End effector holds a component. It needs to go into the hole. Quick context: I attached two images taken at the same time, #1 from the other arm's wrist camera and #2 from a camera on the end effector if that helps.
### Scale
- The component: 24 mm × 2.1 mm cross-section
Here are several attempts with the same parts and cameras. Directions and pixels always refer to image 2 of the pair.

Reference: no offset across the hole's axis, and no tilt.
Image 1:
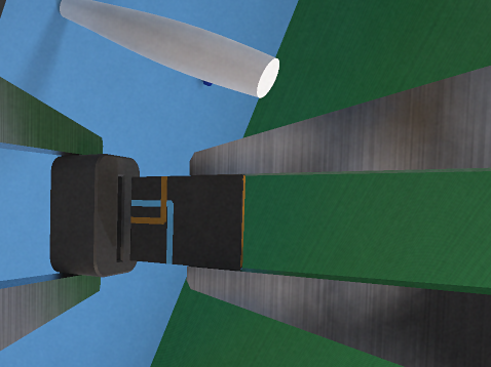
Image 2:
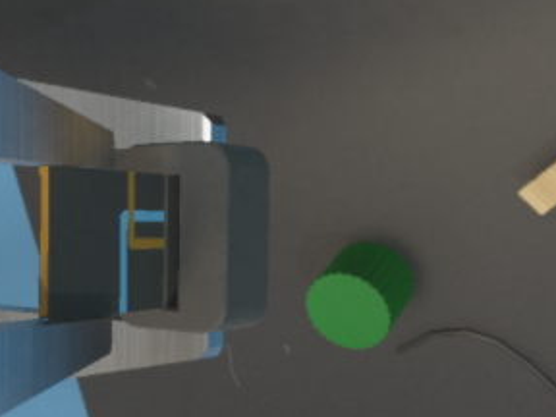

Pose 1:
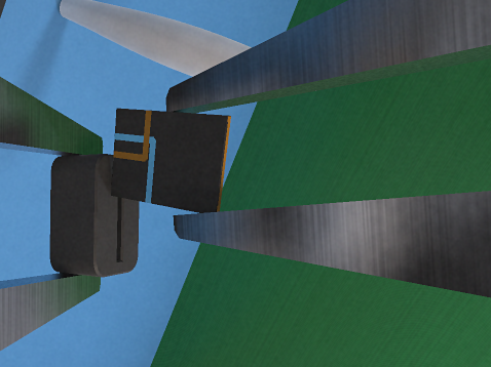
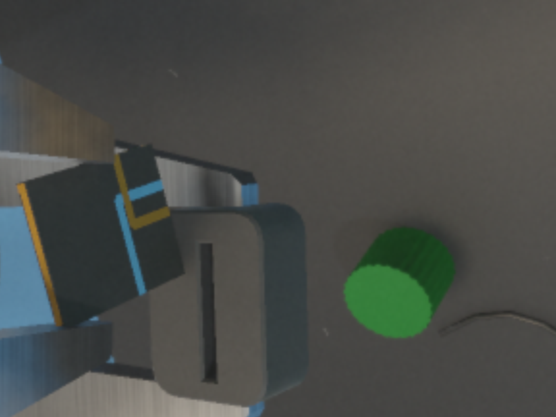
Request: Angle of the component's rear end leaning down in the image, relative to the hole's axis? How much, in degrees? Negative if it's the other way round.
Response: +8
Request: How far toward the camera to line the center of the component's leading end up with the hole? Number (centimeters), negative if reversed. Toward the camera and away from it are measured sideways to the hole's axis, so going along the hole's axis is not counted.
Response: +0.3
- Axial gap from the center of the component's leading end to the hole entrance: 0.2 cm

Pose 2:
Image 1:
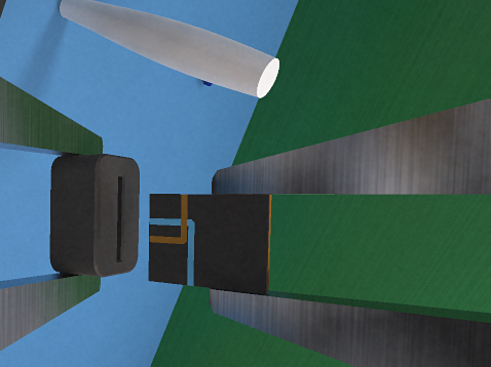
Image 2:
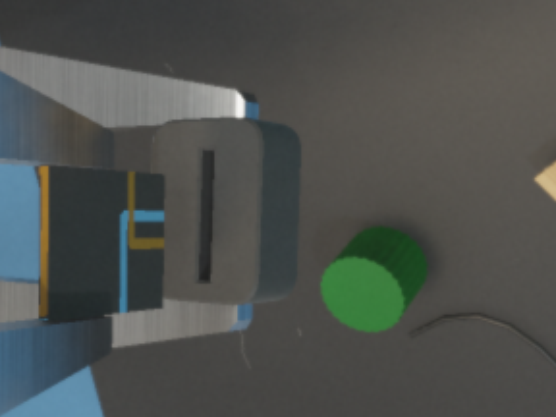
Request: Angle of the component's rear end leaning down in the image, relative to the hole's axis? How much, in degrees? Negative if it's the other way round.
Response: 0
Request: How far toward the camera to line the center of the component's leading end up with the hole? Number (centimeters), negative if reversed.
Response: +0.3
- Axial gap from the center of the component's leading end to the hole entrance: 1.1 cm
